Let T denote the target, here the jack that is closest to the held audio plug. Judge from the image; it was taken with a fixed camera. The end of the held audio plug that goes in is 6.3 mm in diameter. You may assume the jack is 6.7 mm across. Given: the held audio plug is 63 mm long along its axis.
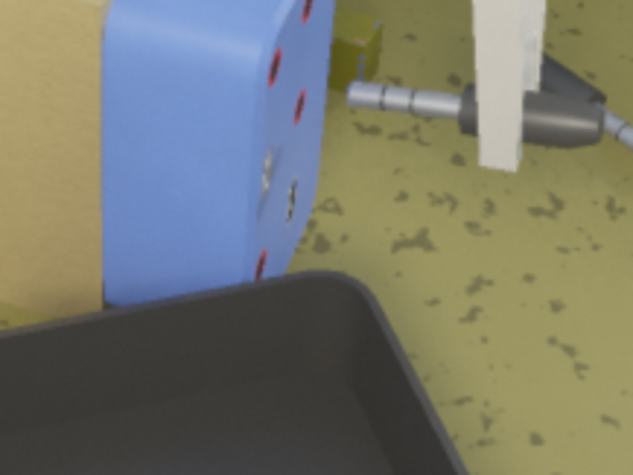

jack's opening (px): (299, 107)
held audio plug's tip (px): (349, 93)
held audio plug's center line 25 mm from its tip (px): (446, 106)
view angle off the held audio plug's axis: 72°
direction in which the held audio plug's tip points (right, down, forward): [-0.90, -0.11, 0.42]
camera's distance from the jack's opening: 45.8 cm
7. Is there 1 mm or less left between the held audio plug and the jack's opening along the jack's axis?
no
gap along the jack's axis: 13 mm
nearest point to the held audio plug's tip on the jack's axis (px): (347, 119)
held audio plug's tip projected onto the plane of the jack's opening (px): (301, 81)
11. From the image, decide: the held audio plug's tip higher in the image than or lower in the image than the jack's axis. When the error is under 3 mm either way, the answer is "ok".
higher
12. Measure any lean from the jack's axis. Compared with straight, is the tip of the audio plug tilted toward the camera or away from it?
The tip is tilted 9° away from the camera.
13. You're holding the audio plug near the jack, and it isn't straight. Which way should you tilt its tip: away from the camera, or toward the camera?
toward
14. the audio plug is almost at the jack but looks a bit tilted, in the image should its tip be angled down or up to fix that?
its tip should be angled up.
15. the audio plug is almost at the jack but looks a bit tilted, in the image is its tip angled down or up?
its tip is angled down.
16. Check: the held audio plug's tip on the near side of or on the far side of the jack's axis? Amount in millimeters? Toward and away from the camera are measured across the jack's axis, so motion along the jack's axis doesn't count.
Can't tell exactly from this view: somewhere between 19 mm to the near side and 2 mm to the near side. I'd look again from closer, or from another side.
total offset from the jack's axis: 9 mm
